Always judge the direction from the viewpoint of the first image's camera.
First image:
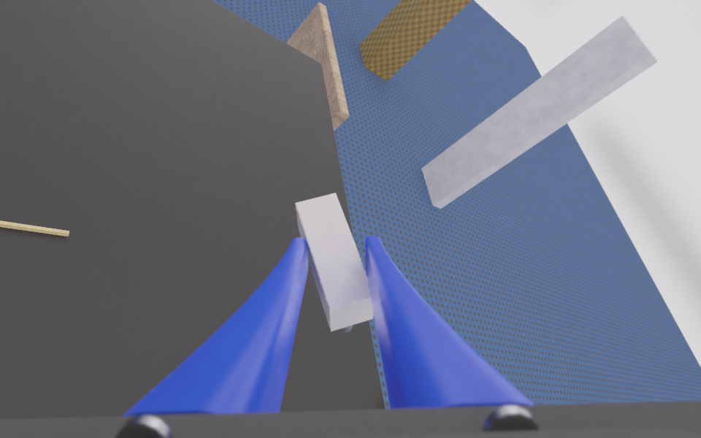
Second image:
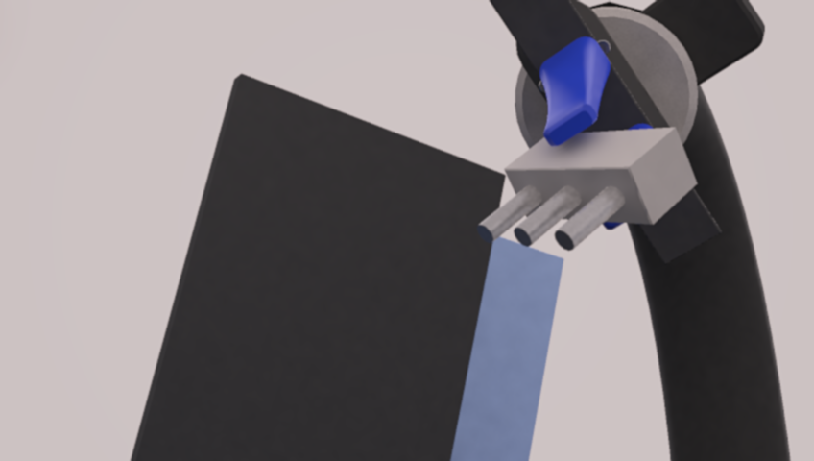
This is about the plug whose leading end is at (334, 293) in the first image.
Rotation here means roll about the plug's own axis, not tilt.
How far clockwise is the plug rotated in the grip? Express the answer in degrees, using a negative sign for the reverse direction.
-16
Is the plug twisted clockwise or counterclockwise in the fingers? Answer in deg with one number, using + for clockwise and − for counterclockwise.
-16
